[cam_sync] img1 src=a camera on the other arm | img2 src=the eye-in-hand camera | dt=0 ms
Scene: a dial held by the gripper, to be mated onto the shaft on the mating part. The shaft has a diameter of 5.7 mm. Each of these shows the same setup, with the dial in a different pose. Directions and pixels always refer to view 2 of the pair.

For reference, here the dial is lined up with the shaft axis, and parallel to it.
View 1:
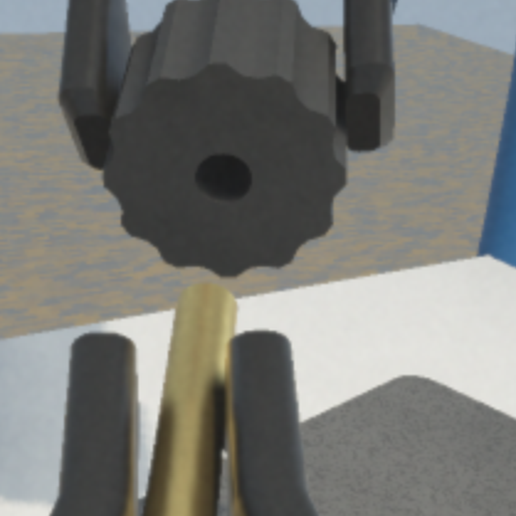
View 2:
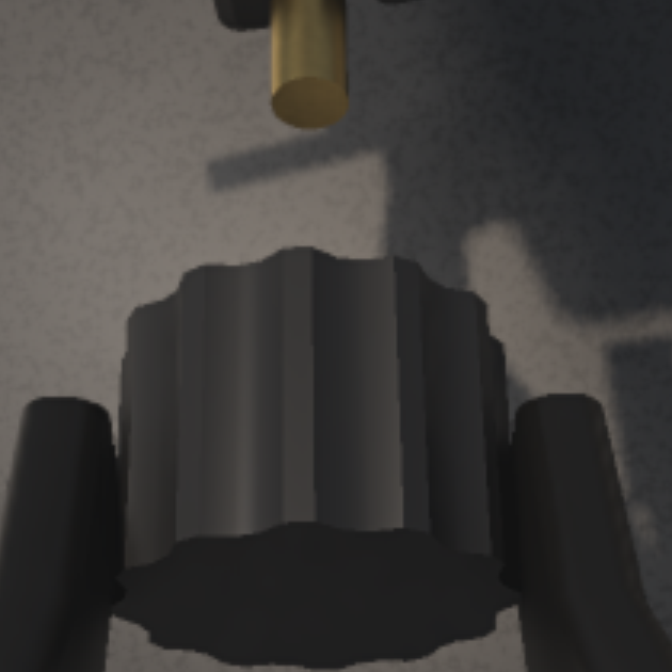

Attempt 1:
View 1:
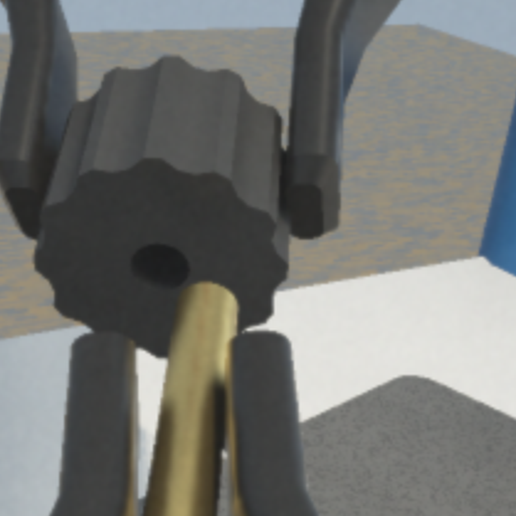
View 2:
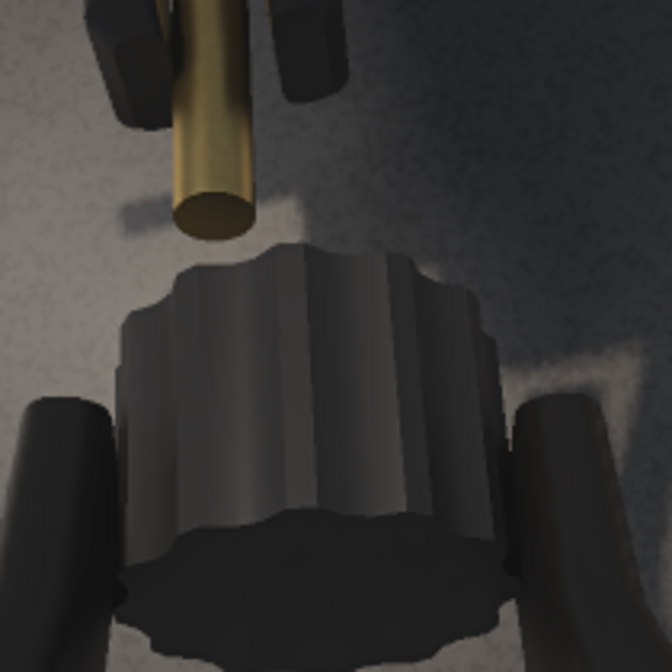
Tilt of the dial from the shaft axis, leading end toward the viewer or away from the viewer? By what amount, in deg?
Away, 3°
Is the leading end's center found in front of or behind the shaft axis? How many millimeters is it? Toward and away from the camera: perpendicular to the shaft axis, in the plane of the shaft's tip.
Behind, 3 mm
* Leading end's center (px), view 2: (306, 361)
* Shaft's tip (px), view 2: (214, 217)

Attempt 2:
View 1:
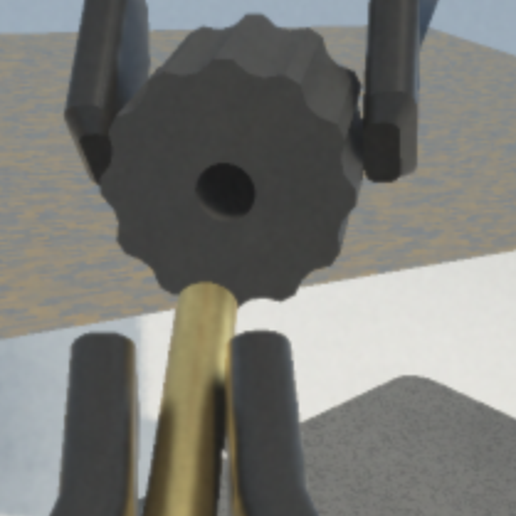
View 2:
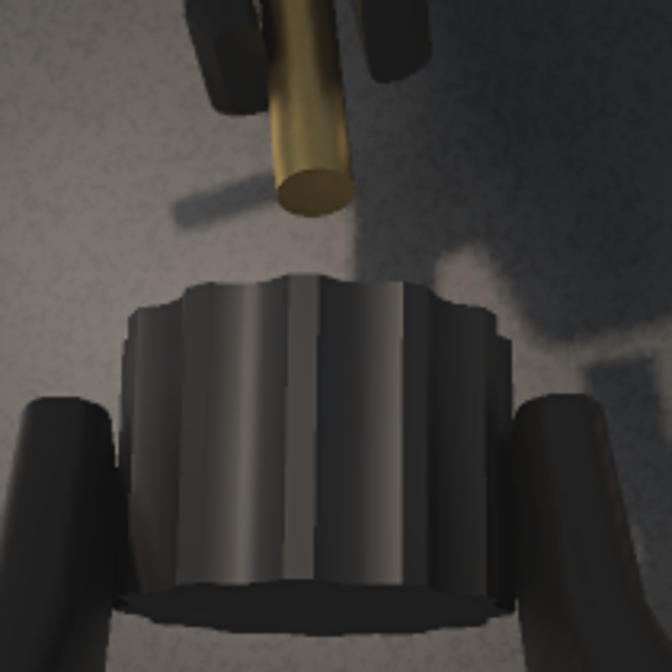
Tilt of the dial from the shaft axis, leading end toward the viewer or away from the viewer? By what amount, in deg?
Toward, 12°
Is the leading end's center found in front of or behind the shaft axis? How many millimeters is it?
In front, 3 mm
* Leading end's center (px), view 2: (317, 344)
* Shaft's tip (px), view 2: (315, 193)
